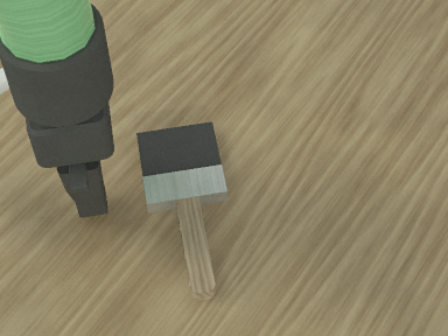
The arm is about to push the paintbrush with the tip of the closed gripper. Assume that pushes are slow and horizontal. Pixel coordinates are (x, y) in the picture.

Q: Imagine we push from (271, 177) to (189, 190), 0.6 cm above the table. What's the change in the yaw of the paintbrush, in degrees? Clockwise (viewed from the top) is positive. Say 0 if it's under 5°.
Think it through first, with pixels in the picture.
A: In the picture, it goes mostly left.
The center of mass is at (185, 190).
The push's line passes through the center of mass.
Pushing left, through the center of mass, slides it with almost no turn.
Answer: 0
